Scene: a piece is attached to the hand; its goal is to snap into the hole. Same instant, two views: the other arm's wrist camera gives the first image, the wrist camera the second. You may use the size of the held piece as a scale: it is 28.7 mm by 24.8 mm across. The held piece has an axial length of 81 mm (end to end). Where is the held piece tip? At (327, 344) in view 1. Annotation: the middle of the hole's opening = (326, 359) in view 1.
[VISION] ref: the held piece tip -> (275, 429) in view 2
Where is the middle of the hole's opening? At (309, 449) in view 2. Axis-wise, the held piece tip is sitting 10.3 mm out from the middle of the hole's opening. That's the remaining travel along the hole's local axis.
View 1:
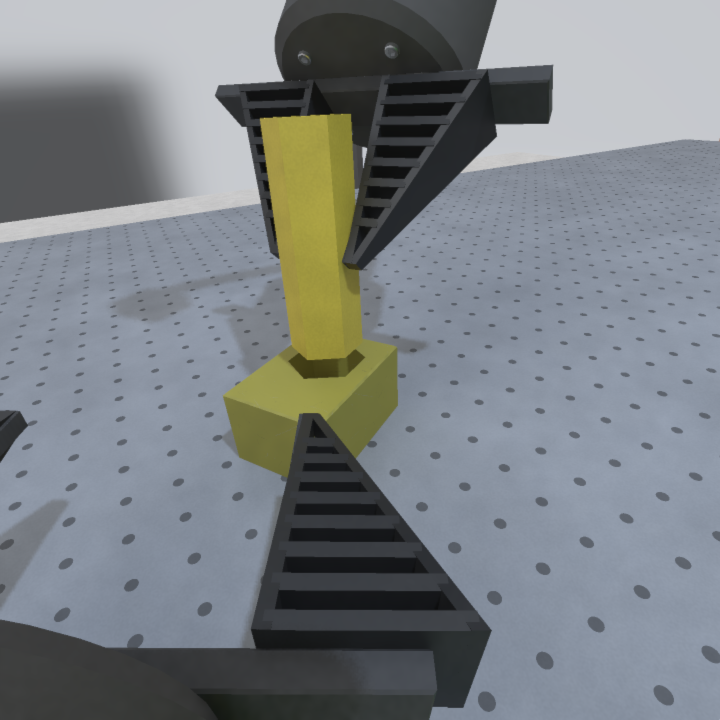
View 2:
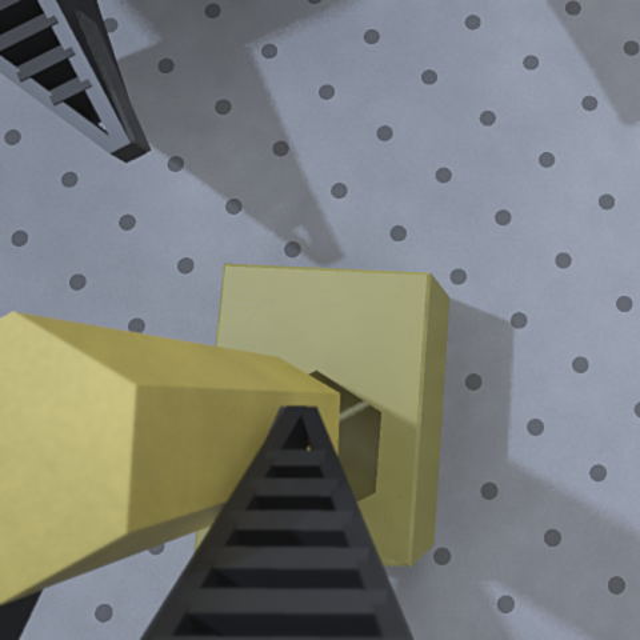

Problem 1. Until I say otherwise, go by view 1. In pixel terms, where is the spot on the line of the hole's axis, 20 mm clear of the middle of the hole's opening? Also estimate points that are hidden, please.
(322, 317)

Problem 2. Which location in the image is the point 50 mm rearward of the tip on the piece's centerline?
(315, 216)

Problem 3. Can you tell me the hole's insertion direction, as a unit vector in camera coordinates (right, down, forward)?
[0.05, 0.85, 0.53]

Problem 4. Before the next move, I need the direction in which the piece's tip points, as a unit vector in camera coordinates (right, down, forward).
[0.04, 0.87, 0.49]

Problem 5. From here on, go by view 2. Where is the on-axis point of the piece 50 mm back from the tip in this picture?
(153, 441)

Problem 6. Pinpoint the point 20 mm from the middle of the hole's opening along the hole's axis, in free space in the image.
(277, 451)

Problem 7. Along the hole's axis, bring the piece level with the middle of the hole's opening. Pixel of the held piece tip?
(292, 429)

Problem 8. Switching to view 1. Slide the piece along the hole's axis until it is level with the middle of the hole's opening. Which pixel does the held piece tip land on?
(329, 365)

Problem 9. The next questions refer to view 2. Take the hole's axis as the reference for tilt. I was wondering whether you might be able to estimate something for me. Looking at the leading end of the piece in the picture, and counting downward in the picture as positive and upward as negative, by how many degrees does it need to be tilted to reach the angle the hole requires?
+2°

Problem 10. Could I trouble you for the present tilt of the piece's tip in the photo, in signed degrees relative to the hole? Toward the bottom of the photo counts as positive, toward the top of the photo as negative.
-2°

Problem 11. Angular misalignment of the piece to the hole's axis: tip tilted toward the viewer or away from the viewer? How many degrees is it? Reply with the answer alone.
away, 1 degree

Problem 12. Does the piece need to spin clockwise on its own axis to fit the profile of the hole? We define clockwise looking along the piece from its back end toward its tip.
yes

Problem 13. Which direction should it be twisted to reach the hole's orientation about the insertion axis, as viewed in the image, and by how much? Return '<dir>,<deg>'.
clockwise,2

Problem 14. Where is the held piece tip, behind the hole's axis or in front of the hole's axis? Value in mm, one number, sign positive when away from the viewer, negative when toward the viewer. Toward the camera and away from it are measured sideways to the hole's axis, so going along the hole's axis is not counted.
4

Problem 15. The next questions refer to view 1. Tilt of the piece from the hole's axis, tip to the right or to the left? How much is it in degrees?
left, 1 degree

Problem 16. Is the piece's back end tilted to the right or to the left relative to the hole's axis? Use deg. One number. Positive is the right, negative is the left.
1
